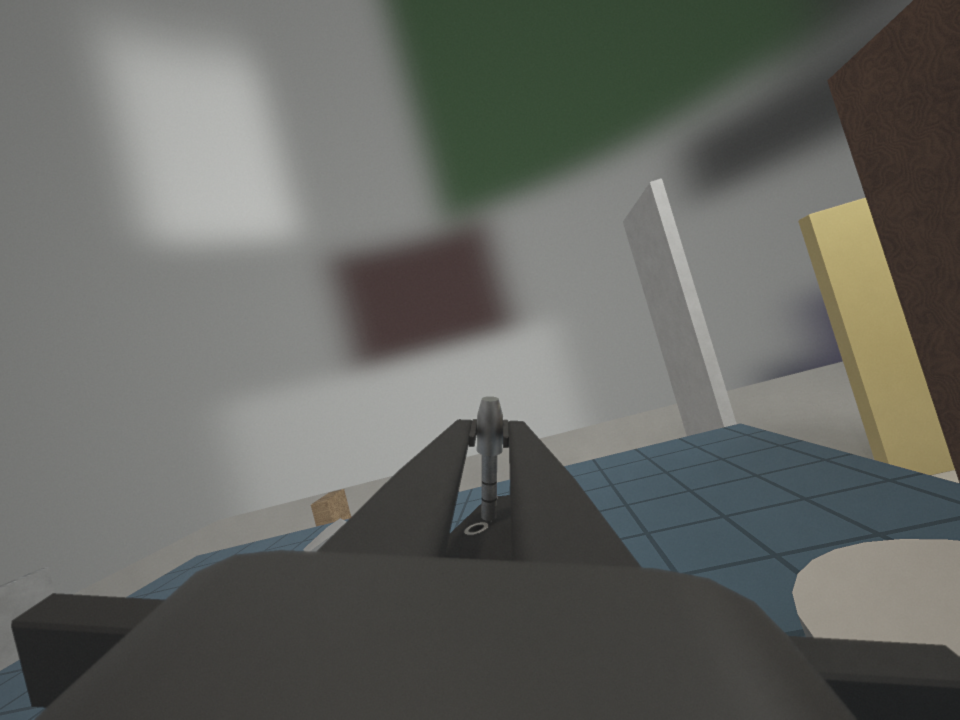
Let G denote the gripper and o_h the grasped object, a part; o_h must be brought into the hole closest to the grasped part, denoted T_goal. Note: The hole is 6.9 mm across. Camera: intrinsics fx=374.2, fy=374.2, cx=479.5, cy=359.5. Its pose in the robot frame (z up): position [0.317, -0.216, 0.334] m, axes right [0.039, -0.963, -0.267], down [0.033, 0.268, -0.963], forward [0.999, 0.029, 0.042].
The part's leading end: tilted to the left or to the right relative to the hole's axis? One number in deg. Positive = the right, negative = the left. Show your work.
Leading end at [488, 518]
50 mm back along its center line: [490, 402]
If it were straight, that would be at [457, 401]
The difference has a component of 30.0 px to the right
At about 2.46 px/mm, that's 30.0 / 2.46 = 12.2 mm
Its tail end leans asin(12.2 / 50) = 14° that way, so its leading end points to the left
Answer: -14
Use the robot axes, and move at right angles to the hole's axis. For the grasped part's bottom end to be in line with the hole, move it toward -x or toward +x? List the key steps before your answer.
Move to the right ≈ -6.1 mm, along [0.14, -0.99, 0.00]
Move away from the viewer ≈ -0.9 mm, along [0.99, 0.14, 0.00]
x: -6.1 × 0.14 + -0.9 × 0.99 = -1.7 mm
Answer: -x
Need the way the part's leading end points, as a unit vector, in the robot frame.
[0.21, 0.27, -0.94]
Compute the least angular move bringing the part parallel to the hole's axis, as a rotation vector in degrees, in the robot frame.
[-16, 12, 0]
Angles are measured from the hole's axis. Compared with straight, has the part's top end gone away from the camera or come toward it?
Toward
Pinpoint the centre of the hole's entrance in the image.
[476, 528]
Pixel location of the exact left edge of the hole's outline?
[468, 531]
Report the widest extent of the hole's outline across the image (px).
17 px
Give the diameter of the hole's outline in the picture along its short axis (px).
6 px
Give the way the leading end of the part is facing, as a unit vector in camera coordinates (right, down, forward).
[-0.01, 0.98, 0.18]
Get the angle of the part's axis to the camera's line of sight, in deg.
57 deg
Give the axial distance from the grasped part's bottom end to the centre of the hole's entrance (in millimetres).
2.0 mm
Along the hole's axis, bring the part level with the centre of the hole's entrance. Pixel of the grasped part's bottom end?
[490, 523]
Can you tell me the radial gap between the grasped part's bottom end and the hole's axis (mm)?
6.1 mm
